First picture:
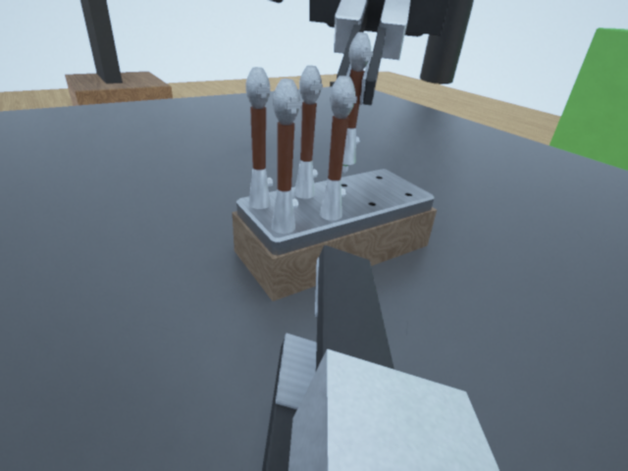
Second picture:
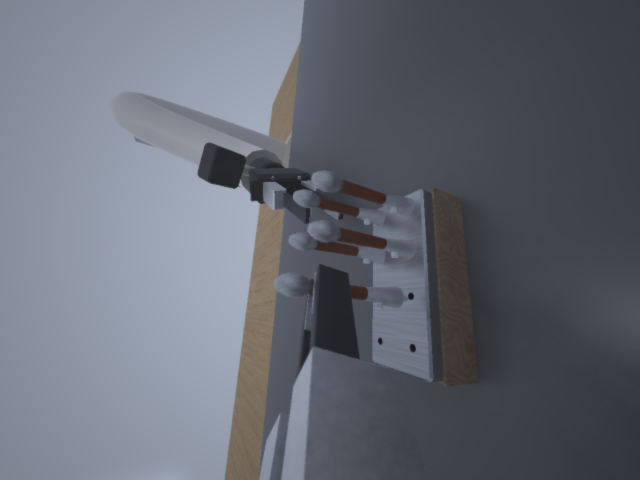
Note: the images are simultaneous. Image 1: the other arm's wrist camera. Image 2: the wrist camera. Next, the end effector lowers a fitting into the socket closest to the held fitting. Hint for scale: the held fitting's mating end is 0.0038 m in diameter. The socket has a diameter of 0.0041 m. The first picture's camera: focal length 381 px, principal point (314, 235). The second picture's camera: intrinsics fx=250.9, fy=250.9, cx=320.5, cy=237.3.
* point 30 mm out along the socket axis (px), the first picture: (349, 135)

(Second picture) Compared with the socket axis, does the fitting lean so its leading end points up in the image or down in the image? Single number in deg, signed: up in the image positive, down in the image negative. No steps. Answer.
-1
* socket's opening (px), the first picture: (343, 185)
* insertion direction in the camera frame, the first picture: [-0.06, 0.84, 0.53]

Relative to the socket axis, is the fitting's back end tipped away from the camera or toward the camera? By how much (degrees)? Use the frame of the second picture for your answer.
away, 3 degrees

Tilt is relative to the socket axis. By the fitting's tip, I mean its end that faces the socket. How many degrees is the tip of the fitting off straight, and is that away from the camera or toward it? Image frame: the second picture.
3°, toward the camera

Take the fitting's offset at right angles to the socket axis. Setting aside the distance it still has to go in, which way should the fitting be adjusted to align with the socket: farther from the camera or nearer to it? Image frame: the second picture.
Farther

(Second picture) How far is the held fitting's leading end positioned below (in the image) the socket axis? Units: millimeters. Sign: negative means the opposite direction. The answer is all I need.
1.6
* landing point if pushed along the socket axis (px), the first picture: (343, 182)
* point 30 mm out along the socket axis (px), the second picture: (368, 291)
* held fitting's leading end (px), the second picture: (407, 298)
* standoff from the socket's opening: 6.5 mm
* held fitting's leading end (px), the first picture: (344, 172)
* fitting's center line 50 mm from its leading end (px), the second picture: (323, 288)
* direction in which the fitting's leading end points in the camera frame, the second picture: [0.90, 0.19, 0.38]
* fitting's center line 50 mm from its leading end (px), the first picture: (355, 83)
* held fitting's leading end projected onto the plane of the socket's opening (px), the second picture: (415, 299)
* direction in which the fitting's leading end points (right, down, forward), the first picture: [-0.07, 0.81, 0.58]
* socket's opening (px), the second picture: (410, 296)

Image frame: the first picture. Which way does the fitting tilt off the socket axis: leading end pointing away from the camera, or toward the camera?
away

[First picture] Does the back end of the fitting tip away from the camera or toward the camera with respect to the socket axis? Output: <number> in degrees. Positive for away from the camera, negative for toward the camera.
-3
